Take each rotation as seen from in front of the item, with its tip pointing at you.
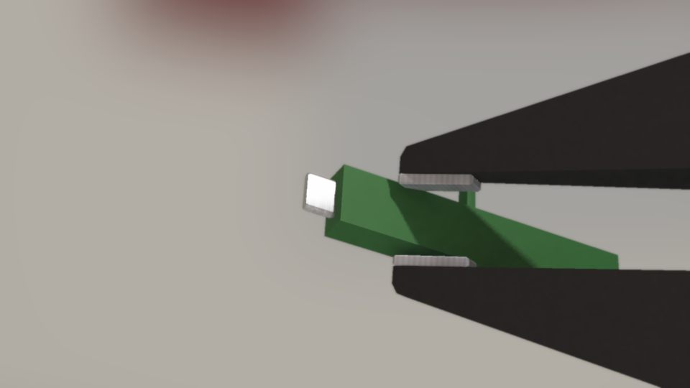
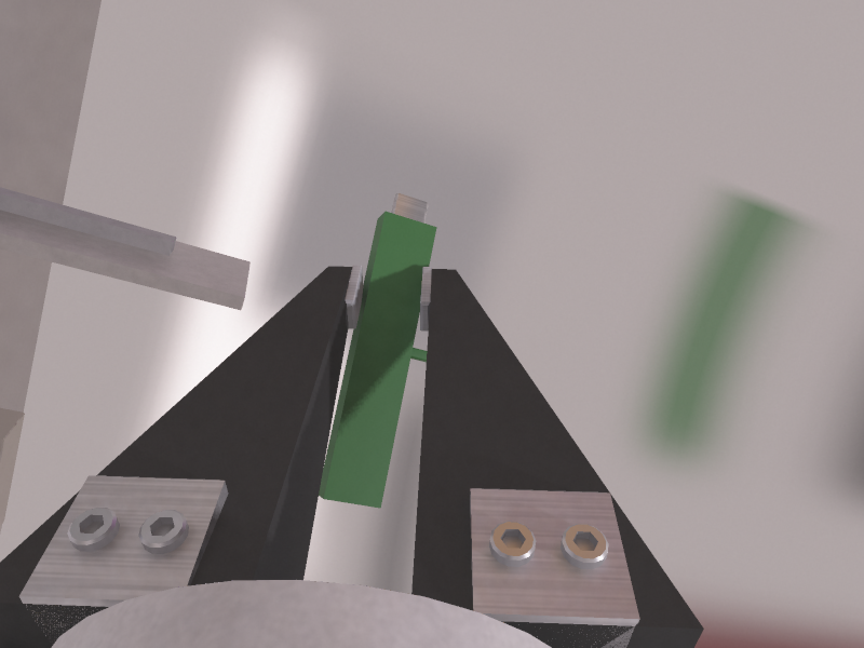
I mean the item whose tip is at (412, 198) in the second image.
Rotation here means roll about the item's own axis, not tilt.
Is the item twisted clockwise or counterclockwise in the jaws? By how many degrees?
Counterclockwise, 21 degrees
